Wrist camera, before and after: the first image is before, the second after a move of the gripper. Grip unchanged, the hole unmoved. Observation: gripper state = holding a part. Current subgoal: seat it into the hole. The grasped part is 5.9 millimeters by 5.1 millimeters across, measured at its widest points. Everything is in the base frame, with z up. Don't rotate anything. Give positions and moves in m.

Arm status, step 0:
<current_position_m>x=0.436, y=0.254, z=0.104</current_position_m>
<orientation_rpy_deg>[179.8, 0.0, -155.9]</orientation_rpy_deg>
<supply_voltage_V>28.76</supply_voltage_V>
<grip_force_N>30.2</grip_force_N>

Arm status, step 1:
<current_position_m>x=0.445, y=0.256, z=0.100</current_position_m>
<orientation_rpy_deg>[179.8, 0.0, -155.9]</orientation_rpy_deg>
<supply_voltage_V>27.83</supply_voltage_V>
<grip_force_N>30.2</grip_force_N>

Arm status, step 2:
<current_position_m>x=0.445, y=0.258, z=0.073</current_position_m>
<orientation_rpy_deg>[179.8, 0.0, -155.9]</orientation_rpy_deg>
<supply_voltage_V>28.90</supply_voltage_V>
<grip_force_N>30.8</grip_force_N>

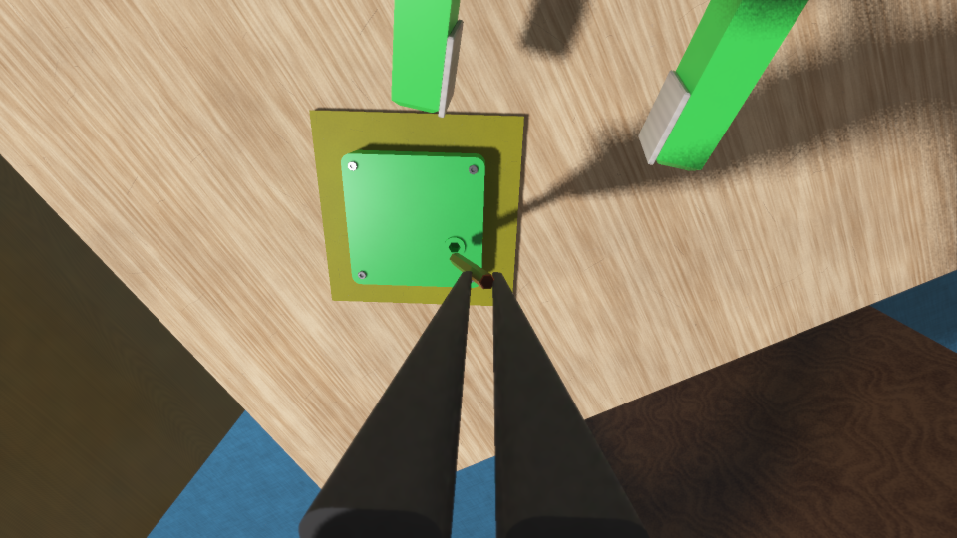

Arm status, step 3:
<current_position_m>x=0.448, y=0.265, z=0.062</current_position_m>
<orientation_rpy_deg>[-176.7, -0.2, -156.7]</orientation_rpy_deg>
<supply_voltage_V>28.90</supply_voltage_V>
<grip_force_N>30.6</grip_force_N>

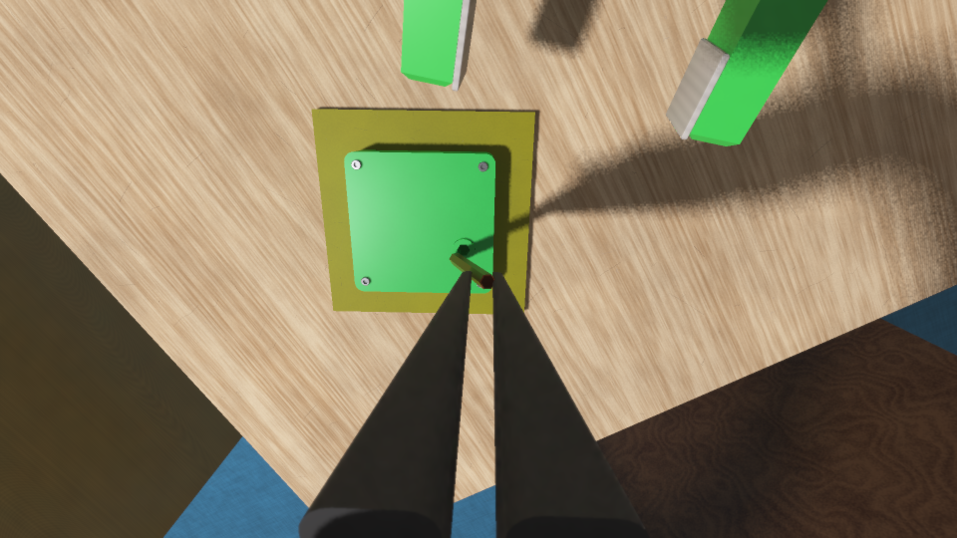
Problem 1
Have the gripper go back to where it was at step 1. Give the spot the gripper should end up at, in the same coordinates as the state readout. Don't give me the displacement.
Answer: x=0.445, y=0.256, z=0.100

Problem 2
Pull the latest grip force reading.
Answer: 30.6 N
